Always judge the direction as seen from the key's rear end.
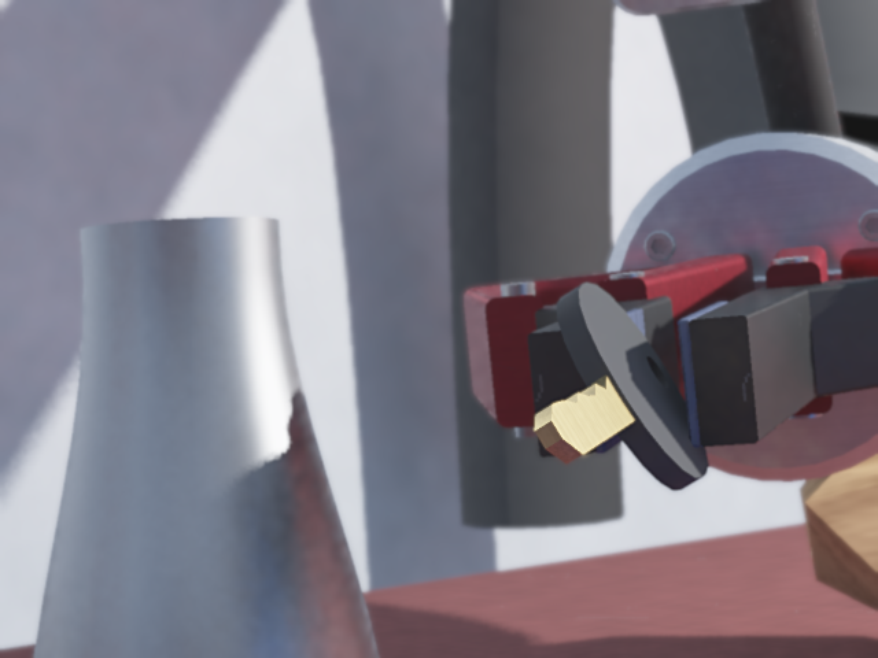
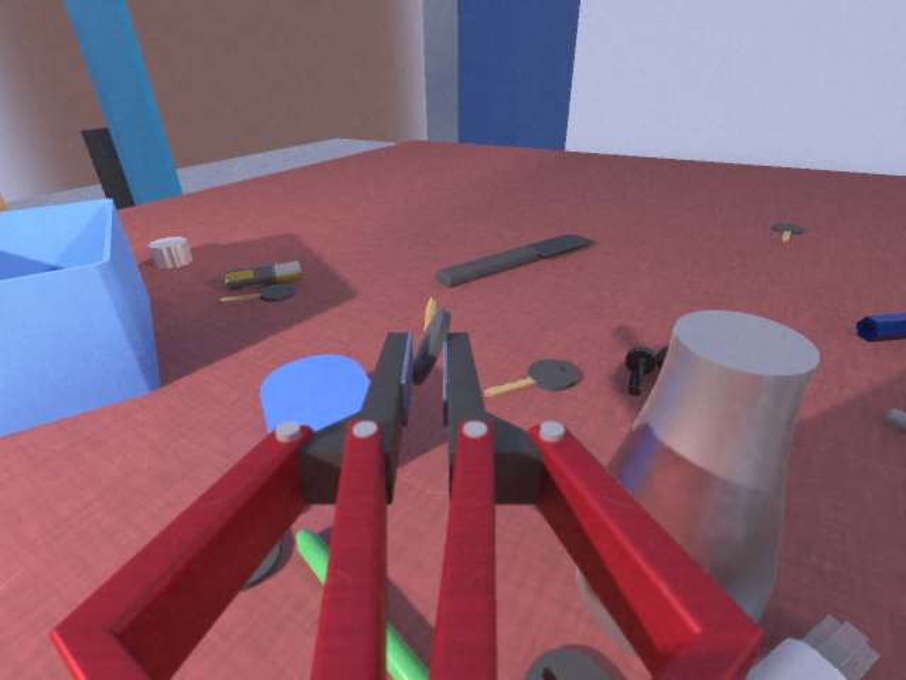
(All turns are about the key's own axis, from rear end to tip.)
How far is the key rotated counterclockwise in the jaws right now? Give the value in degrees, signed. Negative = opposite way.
-27

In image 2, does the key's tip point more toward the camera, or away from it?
away

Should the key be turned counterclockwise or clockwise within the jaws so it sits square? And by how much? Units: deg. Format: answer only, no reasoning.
27° counterclockwise
